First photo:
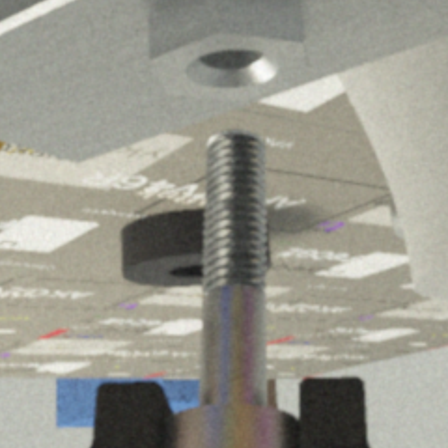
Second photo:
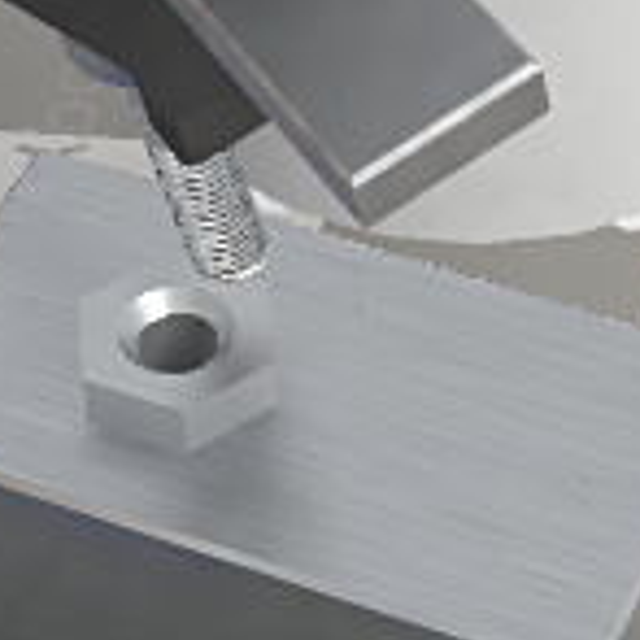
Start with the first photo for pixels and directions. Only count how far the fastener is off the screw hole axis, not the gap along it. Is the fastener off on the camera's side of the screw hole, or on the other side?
the other side
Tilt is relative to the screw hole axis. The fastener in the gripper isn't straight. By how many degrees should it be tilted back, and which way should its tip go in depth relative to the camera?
12°, tip toward the camera
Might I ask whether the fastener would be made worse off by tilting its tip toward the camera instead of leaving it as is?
No
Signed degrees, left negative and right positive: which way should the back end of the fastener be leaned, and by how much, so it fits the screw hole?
+4°
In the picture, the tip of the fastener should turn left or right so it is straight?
left
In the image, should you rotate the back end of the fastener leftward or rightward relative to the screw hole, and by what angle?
Rightward, 4°
